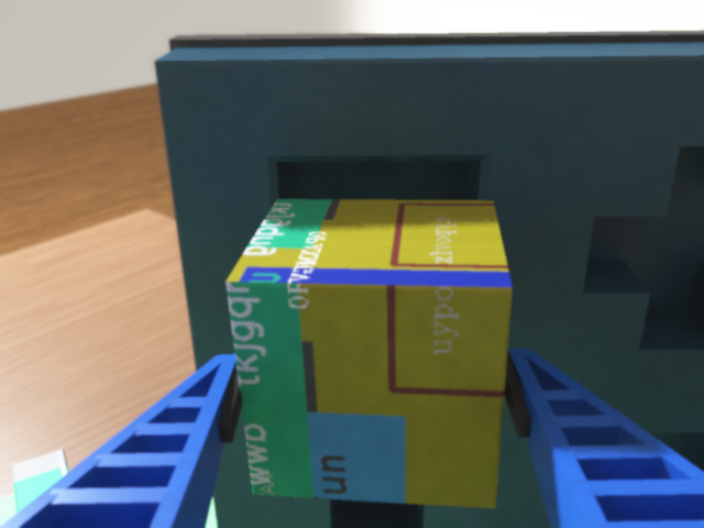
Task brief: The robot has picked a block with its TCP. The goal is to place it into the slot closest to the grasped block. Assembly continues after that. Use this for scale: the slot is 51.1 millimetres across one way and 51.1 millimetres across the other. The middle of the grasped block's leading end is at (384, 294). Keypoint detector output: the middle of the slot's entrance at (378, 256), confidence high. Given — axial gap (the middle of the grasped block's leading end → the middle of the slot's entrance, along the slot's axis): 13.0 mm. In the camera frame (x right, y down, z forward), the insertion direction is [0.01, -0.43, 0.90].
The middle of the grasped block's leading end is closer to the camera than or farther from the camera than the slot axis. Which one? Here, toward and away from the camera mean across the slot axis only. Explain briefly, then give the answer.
Leading end at (384, 294), slot at (378, 256)
Gap along the axis ≈ 13.0 mm
Pushed straight in, it lands at (383, 271)
Its miss has a component of 14.7 px farther from the camera
Scale that way ≈ 3.39 px/mm
Offset = 14.7 / 3.39 = 4.3 mm
Final answer: farther

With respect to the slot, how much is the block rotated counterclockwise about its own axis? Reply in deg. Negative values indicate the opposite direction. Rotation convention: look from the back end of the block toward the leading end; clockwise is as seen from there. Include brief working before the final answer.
Across its leading end, its midline runs from (287, 292) to (485, 296)
Matched to the slot, that would run from (287, 290) to (485, 298)
So it's rolled about 1° counterclockwise
Final answer: 1

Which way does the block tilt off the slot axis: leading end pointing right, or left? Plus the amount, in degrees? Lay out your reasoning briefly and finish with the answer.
Leading end at (384, 294)
30 mm back along its center line: (374, 361)
If it were straight, that would be at (388, 362)
The difference has a component of 14.0 px left
At about 4.78 px/mm, that's 14.0 / 4.78 = 2.9 mm
Its back end leans asin(2.9 / 30) = 6° that way, so its leading end points right
Final answer: 6° right

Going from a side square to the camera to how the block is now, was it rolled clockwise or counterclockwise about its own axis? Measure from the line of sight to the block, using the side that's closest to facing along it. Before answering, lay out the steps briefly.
Across its leading end, its midline runs from (287, 292) to (485, 296)
Square to the camera, that would run from (287, 279) to (483, 309)
So it's rolled about 8° counterclockwise
Final answer: counterclockwise
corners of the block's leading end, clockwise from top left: (279, 200), (490, 201), (480, 380), (294, 373)
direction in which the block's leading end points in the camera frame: [0.11, -0.43, 0.90]
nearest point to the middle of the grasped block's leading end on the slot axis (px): (379, 279)
